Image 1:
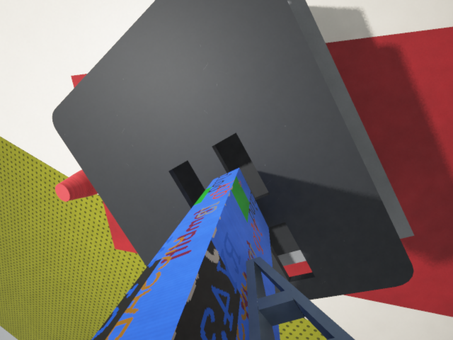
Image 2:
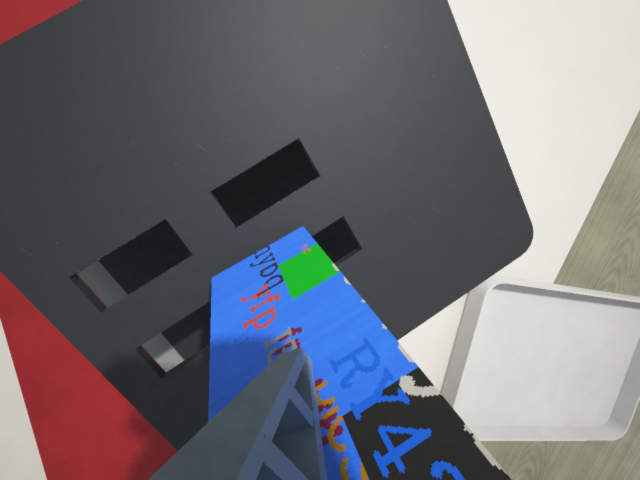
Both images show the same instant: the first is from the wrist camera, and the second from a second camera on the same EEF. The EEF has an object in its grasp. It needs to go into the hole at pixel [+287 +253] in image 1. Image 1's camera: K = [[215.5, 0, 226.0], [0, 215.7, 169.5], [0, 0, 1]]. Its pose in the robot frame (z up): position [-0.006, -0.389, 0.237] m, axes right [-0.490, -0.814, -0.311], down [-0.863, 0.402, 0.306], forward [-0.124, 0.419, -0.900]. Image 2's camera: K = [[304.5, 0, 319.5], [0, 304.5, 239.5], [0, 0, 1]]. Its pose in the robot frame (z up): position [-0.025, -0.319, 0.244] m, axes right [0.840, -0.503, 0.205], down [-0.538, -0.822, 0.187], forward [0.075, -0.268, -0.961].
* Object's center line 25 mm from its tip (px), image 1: (236,226)
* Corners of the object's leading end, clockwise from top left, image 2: (217,276), (300,229), (314,256), (236,302)
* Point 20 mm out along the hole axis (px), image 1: (284,284)
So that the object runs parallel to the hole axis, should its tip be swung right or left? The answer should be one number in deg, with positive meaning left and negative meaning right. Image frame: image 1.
-9
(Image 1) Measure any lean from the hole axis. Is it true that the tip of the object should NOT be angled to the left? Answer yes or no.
yes
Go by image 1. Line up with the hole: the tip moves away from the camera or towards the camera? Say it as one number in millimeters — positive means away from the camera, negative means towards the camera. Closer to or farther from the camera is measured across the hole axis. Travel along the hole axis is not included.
+22
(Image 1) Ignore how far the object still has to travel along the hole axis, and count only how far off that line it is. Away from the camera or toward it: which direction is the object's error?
Toward the camera.
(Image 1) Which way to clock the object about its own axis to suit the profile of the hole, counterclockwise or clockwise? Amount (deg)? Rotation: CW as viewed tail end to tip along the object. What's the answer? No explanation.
3° counterclockwise
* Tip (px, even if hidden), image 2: (268,266)
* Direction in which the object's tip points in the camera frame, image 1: [0.14, -0.22, 0.97]
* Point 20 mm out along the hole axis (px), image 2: (177,372)
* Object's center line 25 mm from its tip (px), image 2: (282,307)
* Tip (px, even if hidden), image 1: (241,202)
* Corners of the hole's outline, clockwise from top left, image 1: (259,230), (285,222), (315,277), (288,282)
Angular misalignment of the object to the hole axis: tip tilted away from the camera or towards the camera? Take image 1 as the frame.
Away
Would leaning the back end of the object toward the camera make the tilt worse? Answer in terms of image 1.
Yes
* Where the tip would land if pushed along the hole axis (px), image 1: (242,200)
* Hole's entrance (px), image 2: (192,336)
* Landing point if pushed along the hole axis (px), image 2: (267,264)
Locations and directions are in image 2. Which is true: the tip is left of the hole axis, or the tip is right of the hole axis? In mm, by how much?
20 mm right
